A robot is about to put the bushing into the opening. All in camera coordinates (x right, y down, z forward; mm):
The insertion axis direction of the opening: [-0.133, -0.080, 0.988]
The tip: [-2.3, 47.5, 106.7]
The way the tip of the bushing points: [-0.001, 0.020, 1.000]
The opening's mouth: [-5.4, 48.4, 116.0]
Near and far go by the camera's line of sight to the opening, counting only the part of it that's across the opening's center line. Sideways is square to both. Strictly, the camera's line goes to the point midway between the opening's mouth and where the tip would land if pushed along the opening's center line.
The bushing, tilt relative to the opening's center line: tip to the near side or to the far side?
far side
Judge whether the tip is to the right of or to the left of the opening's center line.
right
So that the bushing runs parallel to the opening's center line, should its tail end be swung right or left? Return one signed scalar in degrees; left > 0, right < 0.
-6
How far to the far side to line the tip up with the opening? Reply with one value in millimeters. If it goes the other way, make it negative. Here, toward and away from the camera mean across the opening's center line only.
1.3
